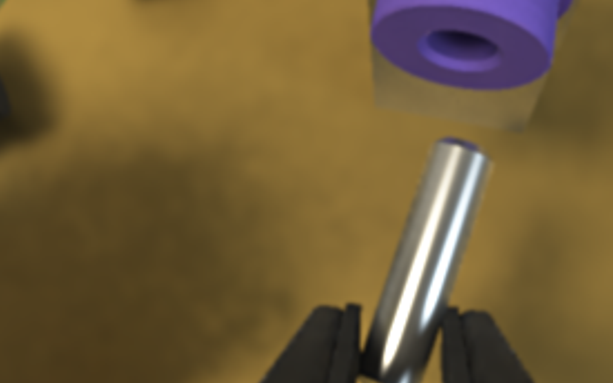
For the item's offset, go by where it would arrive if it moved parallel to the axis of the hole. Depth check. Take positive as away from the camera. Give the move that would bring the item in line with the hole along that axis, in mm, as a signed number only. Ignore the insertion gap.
-4.3
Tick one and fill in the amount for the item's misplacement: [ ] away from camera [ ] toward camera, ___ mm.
Away from camera, 4.3 mm
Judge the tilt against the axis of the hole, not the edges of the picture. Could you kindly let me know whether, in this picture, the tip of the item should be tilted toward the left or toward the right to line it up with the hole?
The tip should be tilted toward the left.
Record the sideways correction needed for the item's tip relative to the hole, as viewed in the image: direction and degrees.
Left, 8°
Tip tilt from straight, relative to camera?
8° toward the camera.
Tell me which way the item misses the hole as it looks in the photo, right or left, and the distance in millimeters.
Right, 3.0 millimeters
